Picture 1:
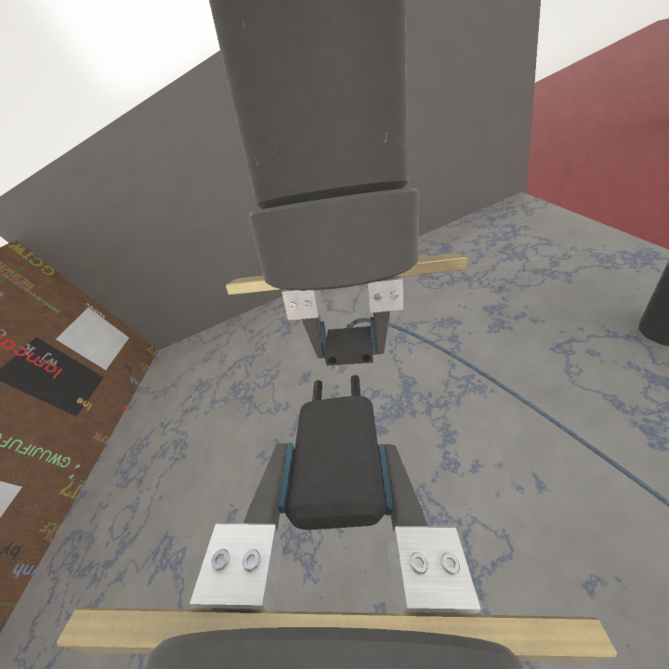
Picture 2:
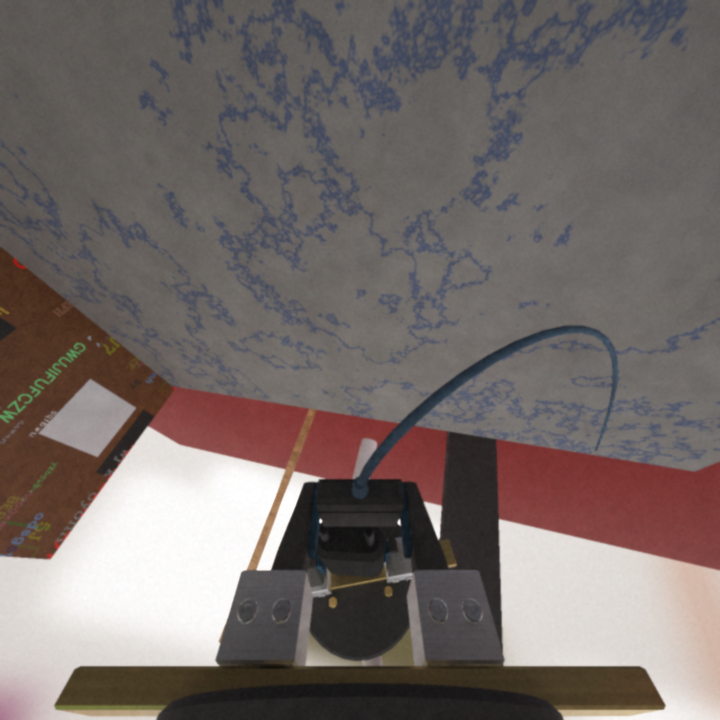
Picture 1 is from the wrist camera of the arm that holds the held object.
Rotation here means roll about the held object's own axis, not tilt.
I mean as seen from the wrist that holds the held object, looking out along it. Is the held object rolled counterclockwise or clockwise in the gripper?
counterclockwise
